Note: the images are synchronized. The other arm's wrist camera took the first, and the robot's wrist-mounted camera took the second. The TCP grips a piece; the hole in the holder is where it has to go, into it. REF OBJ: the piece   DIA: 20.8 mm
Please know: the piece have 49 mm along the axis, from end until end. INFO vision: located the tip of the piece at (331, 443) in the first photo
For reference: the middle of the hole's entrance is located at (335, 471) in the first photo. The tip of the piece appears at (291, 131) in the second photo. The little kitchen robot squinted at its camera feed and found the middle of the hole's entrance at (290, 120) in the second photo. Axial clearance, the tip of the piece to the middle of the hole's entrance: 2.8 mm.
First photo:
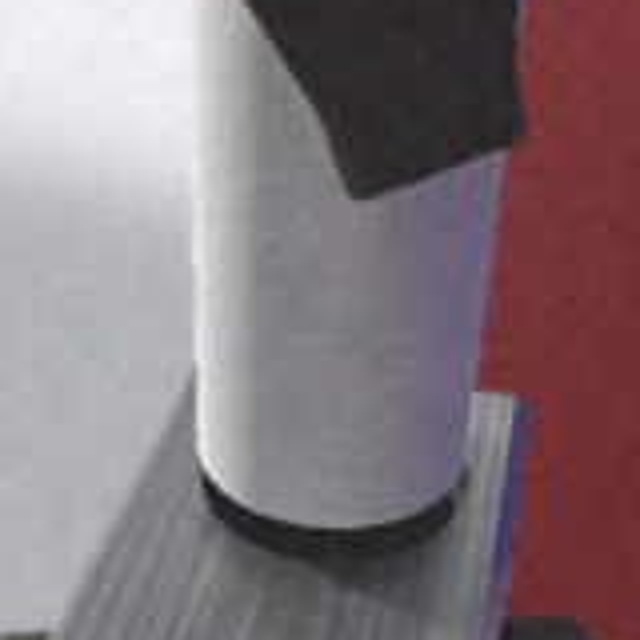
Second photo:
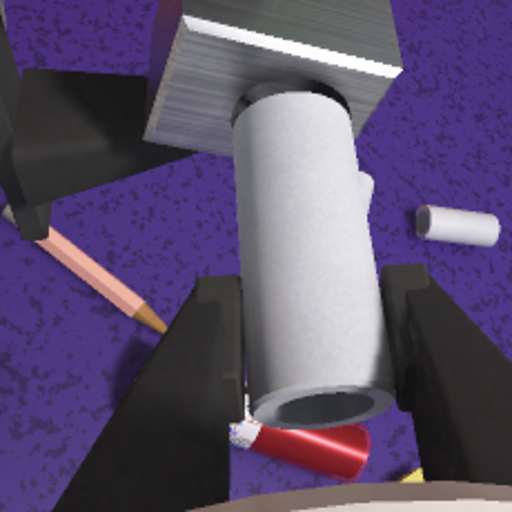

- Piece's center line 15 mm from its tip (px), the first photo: (340, 272)
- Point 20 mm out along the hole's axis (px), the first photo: (337, 250)
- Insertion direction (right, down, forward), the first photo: [0.01, 0.78, 0.63]
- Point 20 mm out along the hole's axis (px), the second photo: (297, 212)
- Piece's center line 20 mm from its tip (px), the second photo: (303, 229)
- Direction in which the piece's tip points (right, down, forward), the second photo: [-0.11, -0.83, 0.55]
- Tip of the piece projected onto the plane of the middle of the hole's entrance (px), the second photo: (291, 119)
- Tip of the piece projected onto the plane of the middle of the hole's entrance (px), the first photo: (331, 471)
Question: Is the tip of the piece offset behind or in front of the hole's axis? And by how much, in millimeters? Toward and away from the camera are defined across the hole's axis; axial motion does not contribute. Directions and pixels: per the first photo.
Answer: 0.0 mm
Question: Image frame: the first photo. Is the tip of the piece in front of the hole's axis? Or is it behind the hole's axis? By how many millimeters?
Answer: 0.0 mm
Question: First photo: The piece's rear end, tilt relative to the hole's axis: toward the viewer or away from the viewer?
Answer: Away
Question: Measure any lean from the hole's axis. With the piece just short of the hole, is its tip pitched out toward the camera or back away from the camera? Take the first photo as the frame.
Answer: Out toward the camera
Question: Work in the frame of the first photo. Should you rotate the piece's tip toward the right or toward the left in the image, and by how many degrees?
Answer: Toward the right, 2°
